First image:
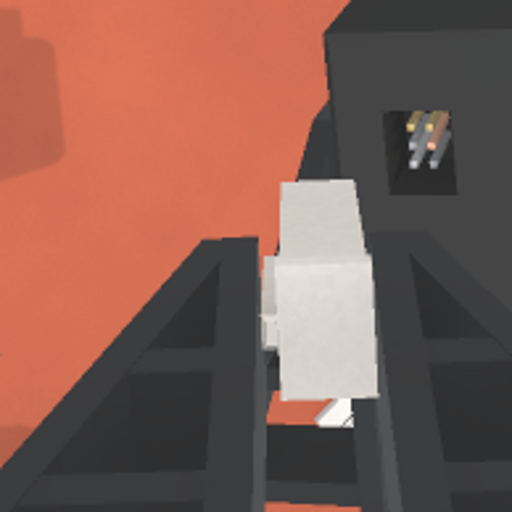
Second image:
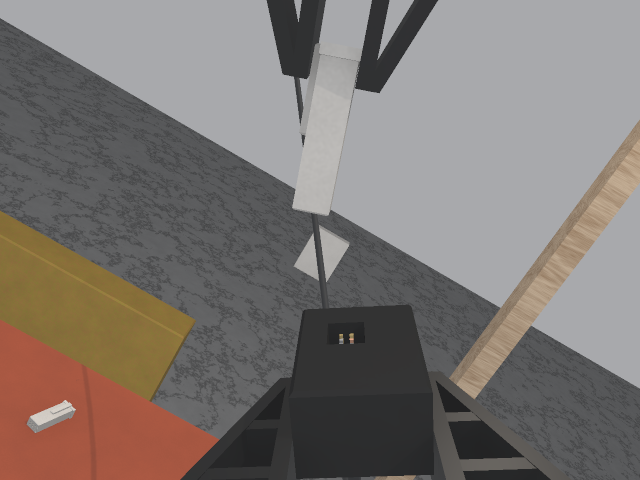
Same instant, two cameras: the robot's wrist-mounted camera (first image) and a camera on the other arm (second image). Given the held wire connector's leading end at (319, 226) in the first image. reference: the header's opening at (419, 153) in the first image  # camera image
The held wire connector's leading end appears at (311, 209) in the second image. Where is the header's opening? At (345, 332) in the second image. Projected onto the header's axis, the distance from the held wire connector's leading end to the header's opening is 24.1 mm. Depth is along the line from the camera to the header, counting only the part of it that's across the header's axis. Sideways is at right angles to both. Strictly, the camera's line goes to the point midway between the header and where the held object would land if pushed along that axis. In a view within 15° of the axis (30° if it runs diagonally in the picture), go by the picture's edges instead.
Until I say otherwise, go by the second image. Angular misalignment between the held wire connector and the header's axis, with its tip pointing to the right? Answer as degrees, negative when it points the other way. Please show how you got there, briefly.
Tip at (311, 209)
20 mm back along its center line: (333, 98)
If it were straight, that would be at (303, 97)
The difference has a component of 29.3 px to the right
At about 5.76 px/mm, that's 29.3 / 5.76 = 5.1 mm
Its tail end leans asin(5.1 / 20) = 15° that way, so its tip points to the left
So: -15

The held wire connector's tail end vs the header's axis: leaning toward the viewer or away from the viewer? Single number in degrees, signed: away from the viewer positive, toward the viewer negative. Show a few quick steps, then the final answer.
If it were straight, the held wire connector would be seen about 76° from end-on
It's seen about 81° from end-on
Its tail end leans 81 - 76 = 5° away from the viewer, so its tip points toward the viewer
So: 5

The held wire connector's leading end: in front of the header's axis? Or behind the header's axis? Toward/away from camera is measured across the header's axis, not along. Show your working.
The second image: tip at (311, 209), header at (345, 332)
The first image: tip at (319, 226), header at (419, 153)
Let g be the gap along the axis, d the offset away from the second image's camera, and s the offset to the right in the second image
s ≈ -4.8 mm
In the second image it looks 22.4 mm out along the axis: 0.9 g + 0.44 d + 0.01 s = 22.4
In the first image it looks 9.9 mm out along the axis: 0.37 g - 0.78 d - 0.5 s = 9.9
Solving: g = 24.1 mm, d = 1.8 mm
So: behind

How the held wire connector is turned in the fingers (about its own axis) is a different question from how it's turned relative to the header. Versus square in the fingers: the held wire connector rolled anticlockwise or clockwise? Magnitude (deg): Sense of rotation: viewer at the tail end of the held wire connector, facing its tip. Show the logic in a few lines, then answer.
Across its tip, its midline runs from (294, 206) to (329, 213)
Square in the fingers, that would run from (294, 206) to (329, 213)
So it's rolled about 0°
So: 0 degrees

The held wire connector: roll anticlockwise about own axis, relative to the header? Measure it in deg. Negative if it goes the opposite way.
-2

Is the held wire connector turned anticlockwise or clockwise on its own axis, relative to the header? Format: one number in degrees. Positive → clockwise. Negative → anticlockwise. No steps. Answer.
2
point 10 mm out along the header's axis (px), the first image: (402, 187)
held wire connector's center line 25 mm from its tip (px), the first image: (325, 315)
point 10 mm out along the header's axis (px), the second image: (342, 283)
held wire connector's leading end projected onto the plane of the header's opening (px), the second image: (320, 330)
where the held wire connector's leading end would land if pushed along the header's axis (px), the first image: (371, 138)
